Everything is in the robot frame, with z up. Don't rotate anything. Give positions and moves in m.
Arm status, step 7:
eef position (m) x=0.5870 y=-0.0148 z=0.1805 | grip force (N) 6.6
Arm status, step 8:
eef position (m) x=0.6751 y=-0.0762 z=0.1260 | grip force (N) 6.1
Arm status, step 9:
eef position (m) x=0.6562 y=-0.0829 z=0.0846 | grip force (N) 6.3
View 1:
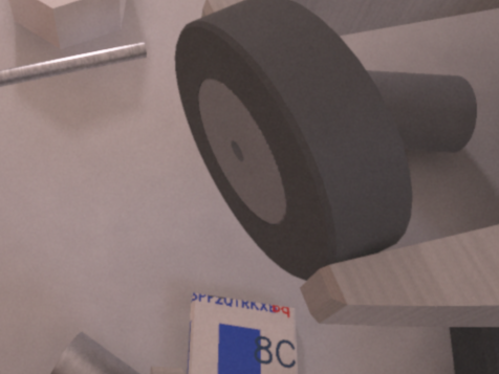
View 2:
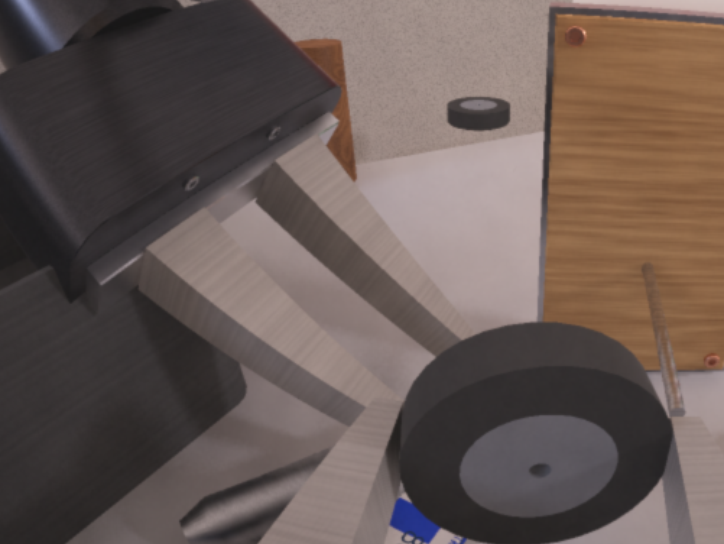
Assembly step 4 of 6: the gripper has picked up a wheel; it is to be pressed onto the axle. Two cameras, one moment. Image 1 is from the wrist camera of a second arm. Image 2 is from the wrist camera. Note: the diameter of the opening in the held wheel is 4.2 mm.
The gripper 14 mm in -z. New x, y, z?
x=0.6562 y=-0.0829 z=0.0706
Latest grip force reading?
6.3 N
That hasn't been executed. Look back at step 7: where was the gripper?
x=0.5870 y=-0.0148 z=0.1805
